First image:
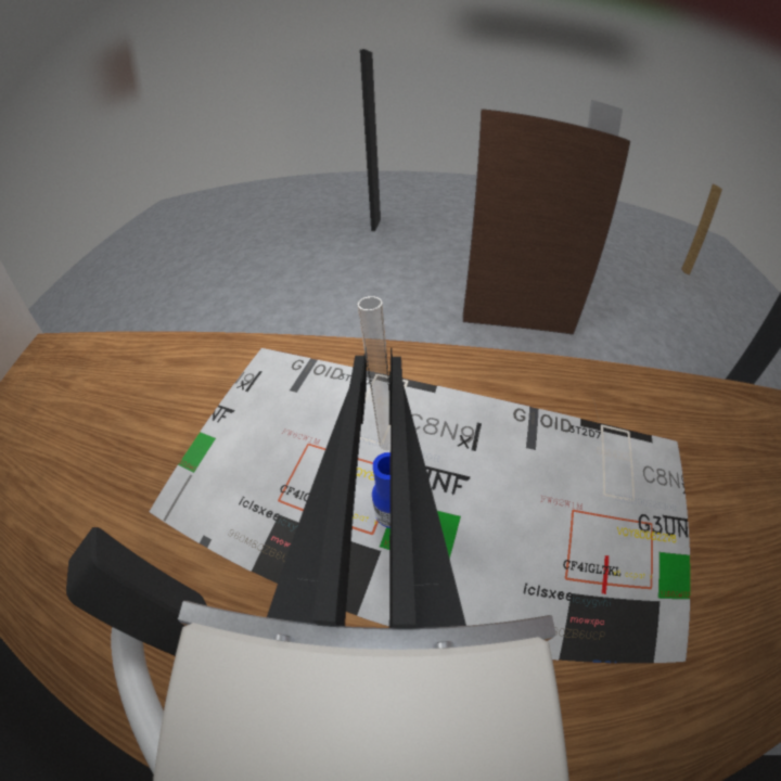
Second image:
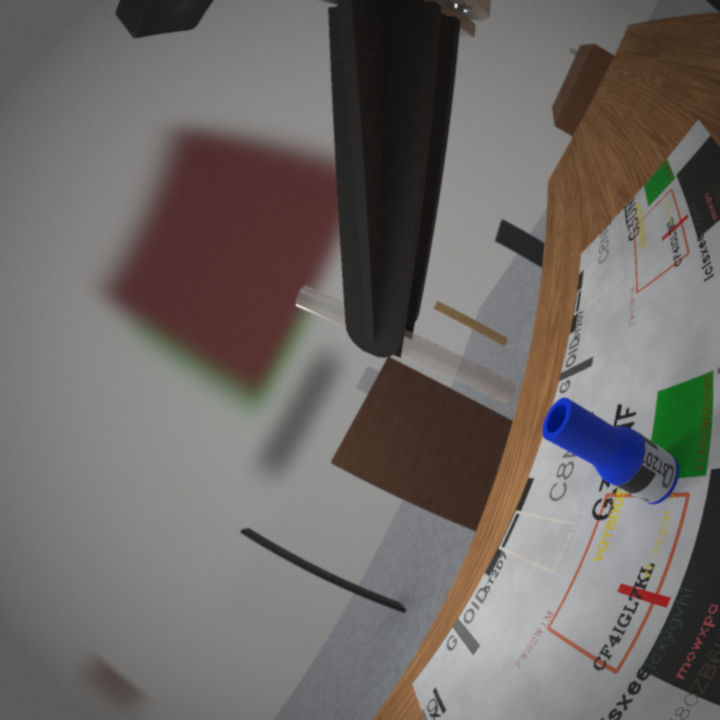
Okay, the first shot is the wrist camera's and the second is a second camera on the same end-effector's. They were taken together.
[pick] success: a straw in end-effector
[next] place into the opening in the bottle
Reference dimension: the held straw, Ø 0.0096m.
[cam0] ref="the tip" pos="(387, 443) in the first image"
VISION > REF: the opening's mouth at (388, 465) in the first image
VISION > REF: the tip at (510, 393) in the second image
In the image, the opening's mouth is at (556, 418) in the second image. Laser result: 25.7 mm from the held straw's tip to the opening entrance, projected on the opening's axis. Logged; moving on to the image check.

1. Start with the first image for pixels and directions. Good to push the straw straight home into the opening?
Yes. It's lined up and straight, so push it straight in.
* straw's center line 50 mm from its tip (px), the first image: (379, 385)
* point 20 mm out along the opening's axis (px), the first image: (386, 449)
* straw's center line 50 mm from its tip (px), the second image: (403, 341)
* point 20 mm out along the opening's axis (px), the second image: (521, 399)
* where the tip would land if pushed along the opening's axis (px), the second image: (555, 418)
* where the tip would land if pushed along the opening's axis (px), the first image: (388, 464)
